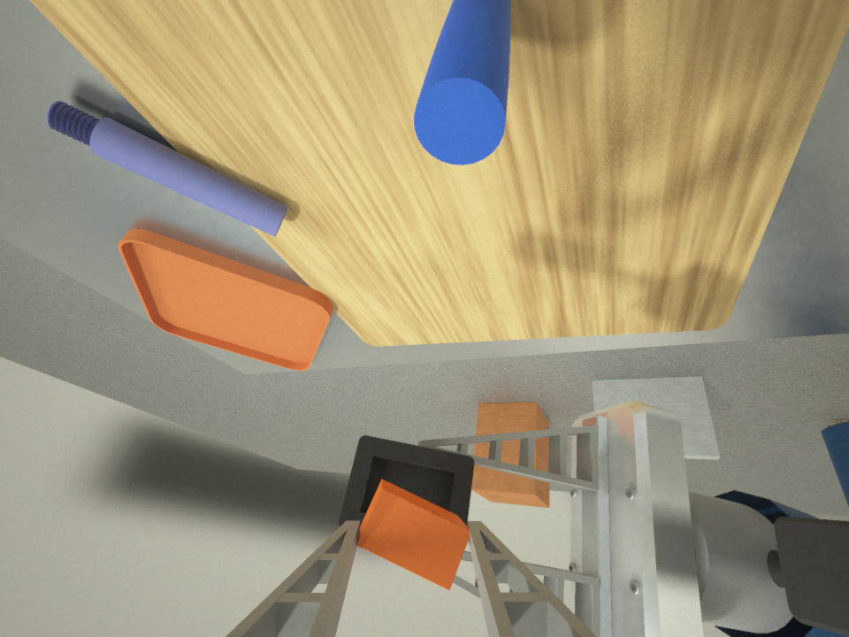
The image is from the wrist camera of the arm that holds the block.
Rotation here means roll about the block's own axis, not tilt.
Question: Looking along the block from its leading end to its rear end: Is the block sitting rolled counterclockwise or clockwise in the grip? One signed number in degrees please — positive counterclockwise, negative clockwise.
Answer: +24

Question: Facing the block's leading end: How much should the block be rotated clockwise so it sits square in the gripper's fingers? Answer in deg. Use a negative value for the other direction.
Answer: +24

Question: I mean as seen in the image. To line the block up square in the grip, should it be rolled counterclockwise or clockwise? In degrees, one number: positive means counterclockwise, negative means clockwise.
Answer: +24

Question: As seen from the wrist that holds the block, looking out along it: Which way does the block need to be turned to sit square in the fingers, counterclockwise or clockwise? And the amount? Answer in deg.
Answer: 24° counterclockwise
